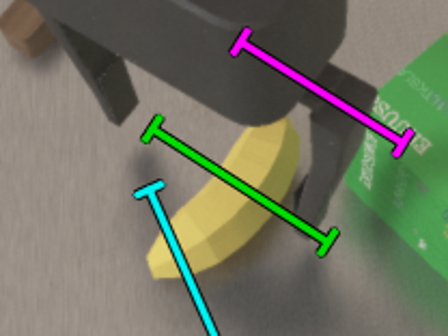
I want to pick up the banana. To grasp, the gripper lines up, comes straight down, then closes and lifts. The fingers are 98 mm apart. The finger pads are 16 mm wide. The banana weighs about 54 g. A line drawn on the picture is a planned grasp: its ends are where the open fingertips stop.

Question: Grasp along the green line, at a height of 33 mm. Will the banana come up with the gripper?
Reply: No.
